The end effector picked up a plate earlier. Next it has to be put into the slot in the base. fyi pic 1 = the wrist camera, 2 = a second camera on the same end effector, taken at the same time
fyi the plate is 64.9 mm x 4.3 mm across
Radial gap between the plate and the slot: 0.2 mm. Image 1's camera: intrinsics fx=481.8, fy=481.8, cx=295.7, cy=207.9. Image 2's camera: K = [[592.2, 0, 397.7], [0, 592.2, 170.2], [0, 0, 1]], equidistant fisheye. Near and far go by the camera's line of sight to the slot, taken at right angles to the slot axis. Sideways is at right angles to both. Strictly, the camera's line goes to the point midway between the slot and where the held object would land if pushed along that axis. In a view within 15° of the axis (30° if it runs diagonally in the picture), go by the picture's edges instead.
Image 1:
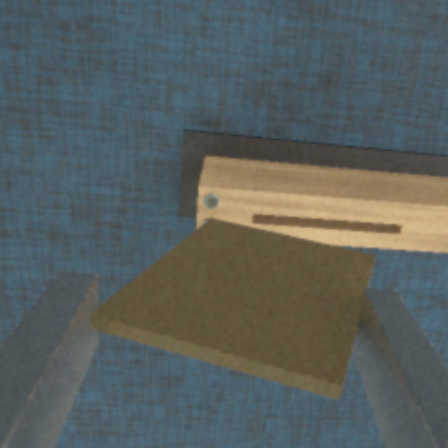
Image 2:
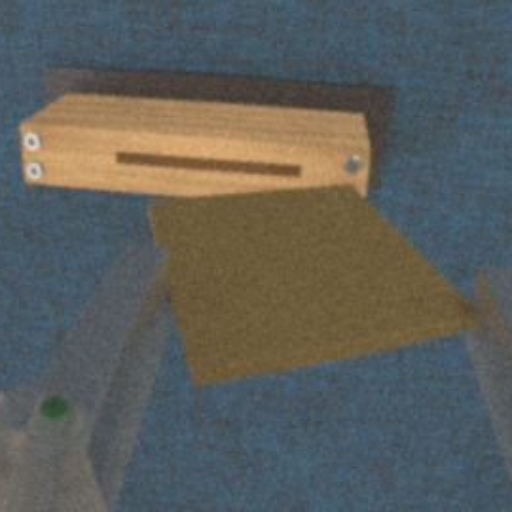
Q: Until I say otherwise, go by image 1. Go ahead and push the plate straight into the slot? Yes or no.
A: No. Tilt the plate's tail end 19 degrees right and 10 degrees farther from the camera, pivoting on its leading end. Move the plate 16.7 mm right and 8.8 mm farther from the camera. Then push it straight in.
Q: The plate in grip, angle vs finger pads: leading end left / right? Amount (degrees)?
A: right, 21 degrees
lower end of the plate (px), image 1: [290, 240]
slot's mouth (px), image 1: [328, 224]
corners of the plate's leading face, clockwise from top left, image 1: [211, 217], [375, 254], [373, 264], [210, 227]
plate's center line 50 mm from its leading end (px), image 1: [244, 305]
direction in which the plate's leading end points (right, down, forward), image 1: [0.25, -0.31, 0.92]
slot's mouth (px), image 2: [205, 164]
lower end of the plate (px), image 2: [253, 197]
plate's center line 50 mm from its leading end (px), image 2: [309, 286]
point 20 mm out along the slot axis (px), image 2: [194, 187]
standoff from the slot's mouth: 21.3 mm
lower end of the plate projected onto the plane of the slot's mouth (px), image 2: [260, 172]
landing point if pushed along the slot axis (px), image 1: [285, 218]
